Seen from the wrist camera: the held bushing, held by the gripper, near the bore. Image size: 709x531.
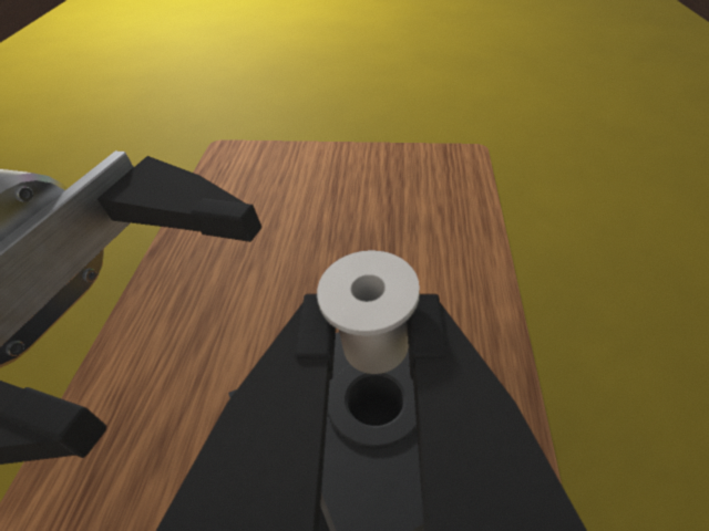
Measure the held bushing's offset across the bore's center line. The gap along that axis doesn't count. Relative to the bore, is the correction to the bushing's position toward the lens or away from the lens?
Away from the lens
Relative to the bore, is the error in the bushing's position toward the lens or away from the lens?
Toward the lens
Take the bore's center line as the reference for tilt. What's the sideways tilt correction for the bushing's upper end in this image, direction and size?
Right, 4°
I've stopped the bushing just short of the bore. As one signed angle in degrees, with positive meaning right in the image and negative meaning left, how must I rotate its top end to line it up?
4°
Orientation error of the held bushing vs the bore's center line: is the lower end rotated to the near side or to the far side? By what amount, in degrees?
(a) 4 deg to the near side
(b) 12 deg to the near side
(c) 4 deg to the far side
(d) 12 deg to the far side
c
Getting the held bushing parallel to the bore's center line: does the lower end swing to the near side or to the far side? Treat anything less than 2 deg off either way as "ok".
Near side
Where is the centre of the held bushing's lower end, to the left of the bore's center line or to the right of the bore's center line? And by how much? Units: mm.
Right, 0.5 mm
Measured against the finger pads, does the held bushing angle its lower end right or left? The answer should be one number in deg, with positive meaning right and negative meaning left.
5
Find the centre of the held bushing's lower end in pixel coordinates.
(375, 344)
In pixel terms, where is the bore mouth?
(375, 398)
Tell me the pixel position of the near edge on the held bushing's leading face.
(376, 373)
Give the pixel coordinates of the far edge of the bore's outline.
(374, 374)
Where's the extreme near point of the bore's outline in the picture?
(375, 424)
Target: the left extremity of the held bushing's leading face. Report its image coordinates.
(343, 346)
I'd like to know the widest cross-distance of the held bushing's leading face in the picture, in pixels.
65 px
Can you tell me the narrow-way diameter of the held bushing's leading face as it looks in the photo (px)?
55 px
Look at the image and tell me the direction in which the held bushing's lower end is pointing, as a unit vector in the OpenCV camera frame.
[0.08, 0.66, 0.75]
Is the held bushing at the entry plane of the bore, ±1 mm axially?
No
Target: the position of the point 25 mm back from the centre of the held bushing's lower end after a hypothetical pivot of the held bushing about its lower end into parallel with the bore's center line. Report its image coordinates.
(374, 284)
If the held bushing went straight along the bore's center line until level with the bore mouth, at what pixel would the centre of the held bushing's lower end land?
(376, 404)
